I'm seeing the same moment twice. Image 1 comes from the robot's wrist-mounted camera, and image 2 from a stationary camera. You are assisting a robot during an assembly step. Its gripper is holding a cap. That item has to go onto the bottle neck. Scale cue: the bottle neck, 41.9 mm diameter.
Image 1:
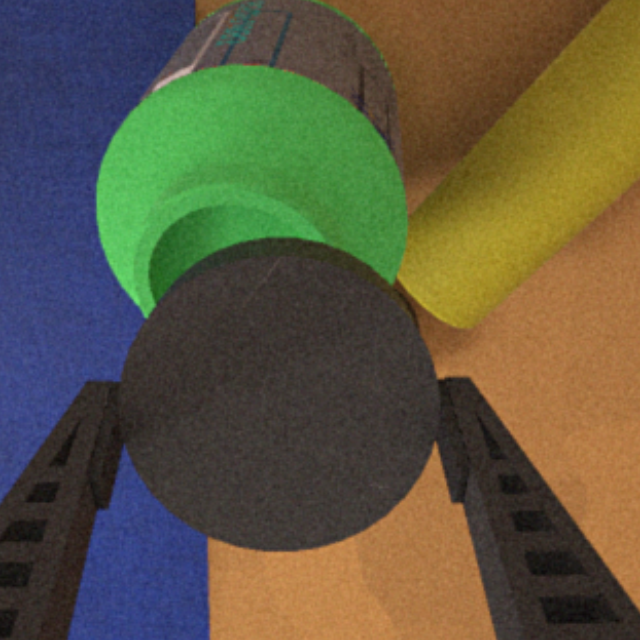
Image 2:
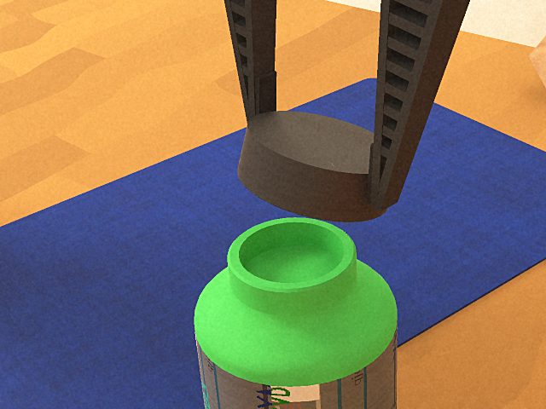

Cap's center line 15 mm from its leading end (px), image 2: (324, 141)
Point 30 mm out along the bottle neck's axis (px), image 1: (211, 380)

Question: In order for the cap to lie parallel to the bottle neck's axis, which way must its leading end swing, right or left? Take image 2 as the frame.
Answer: Right

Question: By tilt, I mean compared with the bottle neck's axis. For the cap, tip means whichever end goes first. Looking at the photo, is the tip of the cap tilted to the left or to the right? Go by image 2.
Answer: To the left.
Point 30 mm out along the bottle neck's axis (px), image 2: (286, 171)

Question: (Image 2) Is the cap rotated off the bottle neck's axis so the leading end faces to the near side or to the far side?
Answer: Near side

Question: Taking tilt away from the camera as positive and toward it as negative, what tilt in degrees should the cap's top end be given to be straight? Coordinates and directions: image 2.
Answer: -8°
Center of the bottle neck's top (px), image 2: (291, 251)
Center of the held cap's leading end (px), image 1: (282, 378)
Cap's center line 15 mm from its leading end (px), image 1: (280, 414)
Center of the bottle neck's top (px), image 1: (236, 286)

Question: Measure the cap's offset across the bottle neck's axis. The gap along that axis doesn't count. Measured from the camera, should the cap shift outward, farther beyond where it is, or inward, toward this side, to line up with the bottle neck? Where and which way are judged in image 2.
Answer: Outward
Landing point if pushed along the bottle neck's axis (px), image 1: (295, 287)
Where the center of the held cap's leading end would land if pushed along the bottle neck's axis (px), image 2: (316, 265)
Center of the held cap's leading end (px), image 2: (313, 187)

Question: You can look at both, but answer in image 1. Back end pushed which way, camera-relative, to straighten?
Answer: Away from the camera.
